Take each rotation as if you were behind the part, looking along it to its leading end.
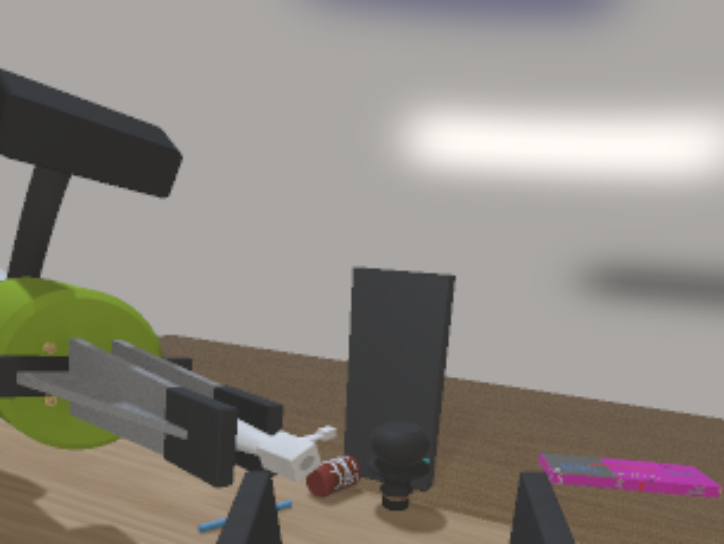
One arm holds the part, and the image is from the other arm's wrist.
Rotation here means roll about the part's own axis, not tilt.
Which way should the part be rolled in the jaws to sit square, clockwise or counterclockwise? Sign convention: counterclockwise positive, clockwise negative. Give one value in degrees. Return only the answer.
25
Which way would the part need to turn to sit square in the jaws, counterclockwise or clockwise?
Counterclockwise
